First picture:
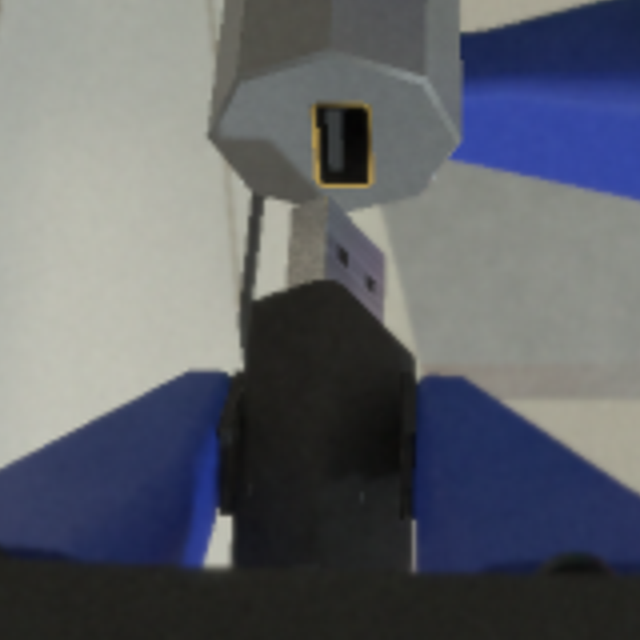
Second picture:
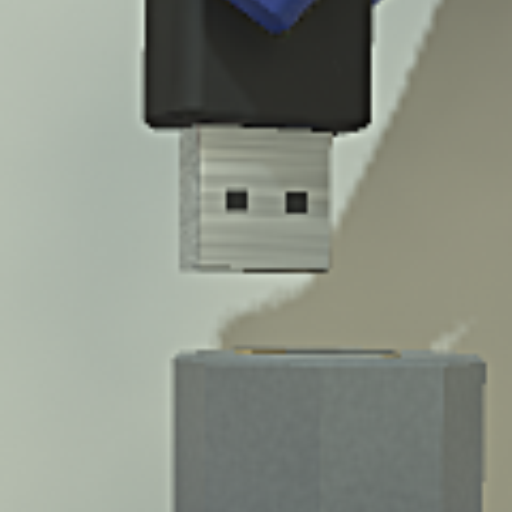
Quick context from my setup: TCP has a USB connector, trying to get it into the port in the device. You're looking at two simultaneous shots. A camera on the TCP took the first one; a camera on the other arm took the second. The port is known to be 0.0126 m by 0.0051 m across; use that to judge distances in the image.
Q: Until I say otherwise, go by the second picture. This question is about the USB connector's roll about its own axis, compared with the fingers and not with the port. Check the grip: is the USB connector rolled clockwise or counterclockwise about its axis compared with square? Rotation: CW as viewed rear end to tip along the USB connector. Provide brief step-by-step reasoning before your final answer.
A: Across its tip, its midline runs from [186, 270] to [319, 272]
Square in the fingers, that would run from [182, 271] to [326, 272]
So it's rolled about 29° counterclockwise
So: Counterclockwise

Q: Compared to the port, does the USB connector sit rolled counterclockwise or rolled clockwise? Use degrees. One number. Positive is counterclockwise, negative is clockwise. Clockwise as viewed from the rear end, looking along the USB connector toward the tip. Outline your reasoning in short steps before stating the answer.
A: Across its tip, its midline runs from [186, 270] to [319, 272]
Matched to the port, that would run from [182, 271] to [326, 272]
So it's rolled about 29° counterclockwise
So: +29

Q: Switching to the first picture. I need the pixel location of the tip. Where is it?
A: [339, 231]

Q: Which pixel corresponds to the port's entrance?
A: [342, 146]

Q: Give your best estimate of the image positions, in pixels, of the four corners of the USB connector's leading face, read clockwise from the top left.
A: [289, 205], [328, 193], [387, 255], [350, 266]

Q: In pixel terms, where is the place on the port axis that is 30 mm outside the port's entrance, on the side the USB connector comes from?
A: [330, 402]

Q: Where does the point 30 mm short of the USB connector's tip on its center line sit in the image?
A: [327, 495]

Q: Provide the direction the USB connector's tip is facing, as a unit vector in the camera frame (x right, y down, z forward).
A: [0.03, -0.87, 0.49]

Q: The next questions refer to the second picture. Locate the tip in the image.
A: [254, 271]

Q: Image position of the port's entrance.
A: [319, 353]

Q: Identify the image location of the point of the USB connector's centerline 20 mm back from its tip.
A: [258, 34]

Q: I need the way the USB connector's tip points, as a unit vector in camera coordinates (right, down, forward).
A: [-0.02, 0.99, 0.17]

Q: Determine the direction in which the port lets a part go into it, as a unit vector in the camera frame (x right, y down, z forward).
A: [-0.02, 0.99, 0.17]

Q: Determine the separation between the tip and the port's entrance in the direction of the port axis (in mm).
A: 6.7 mm

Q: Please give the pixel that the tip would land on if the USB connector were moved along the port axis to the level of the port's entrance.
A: [253, 352]

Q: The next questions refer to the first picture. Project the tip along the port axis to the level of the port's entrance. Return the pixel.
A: [342, 179]
